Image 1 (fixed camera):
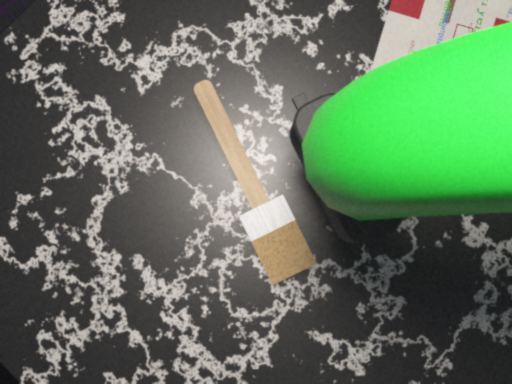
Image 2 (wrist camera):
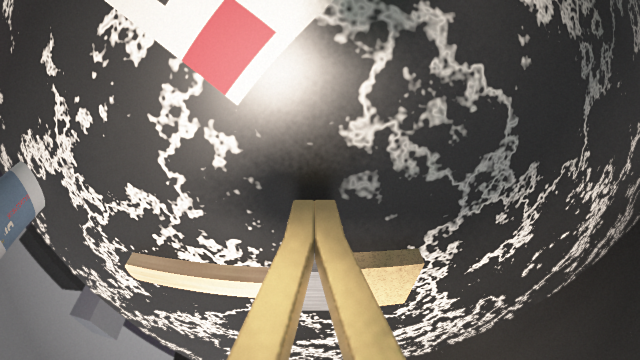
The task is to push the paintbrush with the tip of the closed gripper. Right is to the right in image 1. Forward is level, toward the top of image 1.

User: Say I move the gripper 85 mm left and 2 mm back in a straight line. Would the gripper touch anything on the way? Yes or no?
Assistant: Yes
